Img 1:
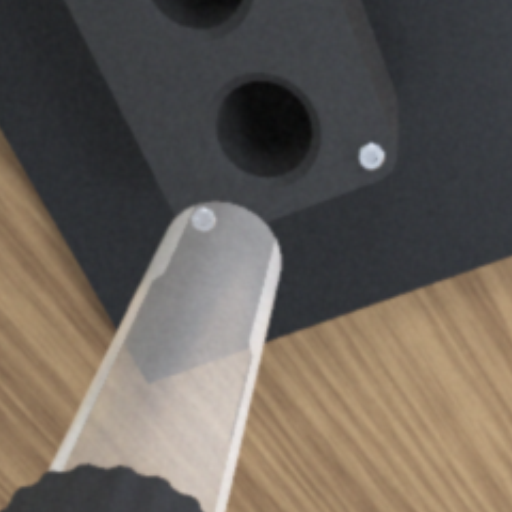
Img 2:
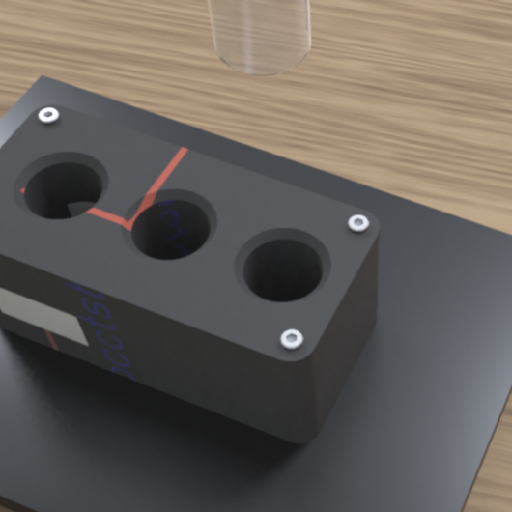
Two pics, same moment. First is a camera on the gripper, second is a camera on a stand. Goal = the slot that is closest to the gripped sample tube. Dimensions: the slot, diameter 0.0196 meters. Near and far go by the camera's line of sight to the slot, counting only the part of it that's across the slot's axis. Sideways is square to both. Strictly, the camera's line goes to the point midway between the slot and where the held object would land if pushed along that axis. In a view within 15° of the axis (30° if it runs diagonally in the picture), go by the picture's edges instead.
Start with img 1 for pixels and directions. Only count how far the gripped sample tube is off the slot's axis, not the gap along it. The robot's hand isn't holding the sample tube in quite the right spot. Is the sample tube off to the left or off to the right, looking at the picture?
It's off to the right.
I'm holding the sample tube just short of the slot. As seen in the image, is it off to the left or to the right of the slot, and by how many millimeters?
To the right, 1 mm
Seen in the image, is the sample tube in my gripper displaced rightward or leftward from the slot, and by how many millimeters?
Rightward, 1 mm
